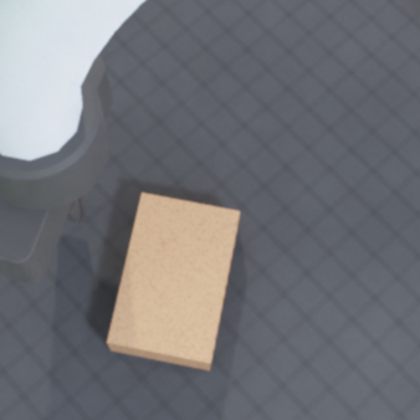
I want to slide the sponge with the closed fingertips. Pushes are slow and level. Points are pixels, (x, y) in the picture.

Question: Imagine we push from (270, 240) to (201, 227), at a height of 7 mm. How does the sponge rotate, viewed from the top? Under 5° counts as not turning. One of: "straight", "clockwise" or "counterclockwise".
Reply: counterclockwise
